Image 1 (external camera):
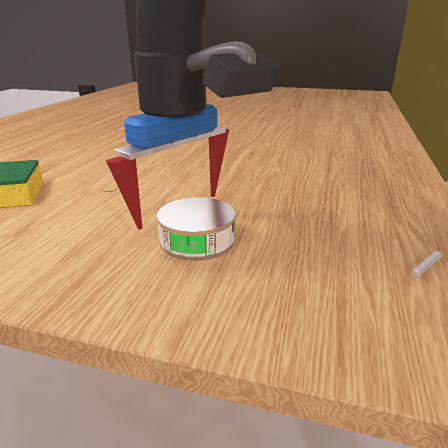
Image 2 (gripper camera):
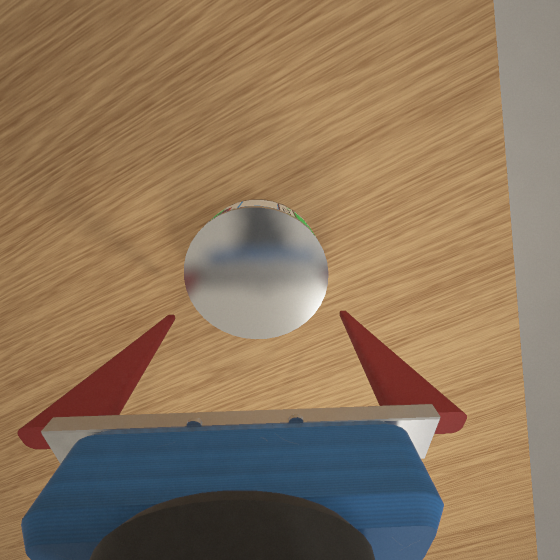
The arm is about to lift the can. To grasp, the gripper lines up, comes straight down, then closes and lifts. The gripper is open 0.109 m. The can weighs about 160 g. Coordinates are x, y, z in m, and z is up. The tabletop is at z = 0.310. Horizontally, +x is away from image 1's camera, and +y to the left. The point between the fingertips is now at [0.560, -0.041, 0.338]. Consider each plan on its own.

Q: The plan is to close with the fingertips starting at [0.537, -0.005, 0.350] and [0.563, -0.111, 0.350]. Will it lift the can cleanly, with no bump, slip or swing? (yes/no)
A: no

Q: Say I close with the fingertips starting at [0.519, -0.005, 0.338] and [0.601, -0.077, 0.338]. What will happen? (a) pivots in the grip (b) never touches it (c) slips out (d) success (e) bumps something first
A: c
